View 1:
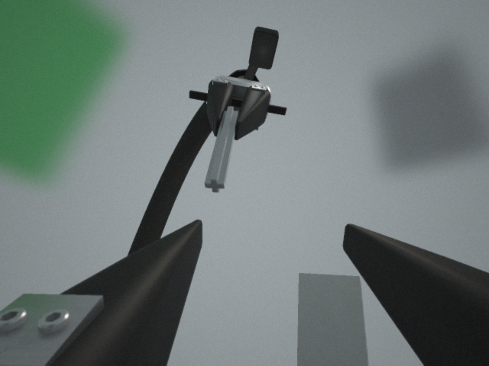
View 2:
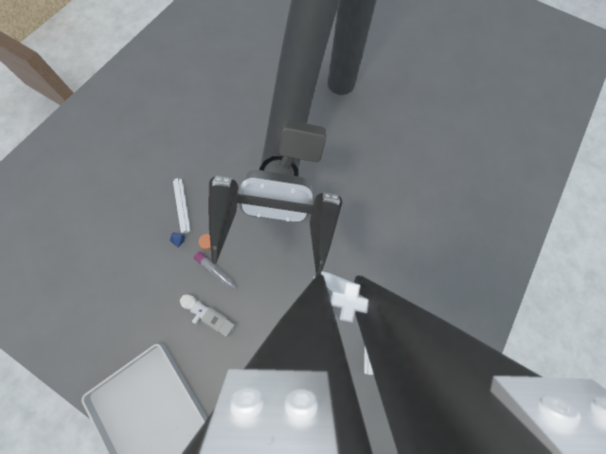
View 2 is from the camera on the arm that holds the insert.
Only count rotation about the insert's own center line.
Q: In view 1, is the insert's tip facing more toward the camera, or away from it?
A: toward
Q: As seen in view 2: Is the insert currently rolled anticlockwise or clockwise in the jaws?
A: clockwise
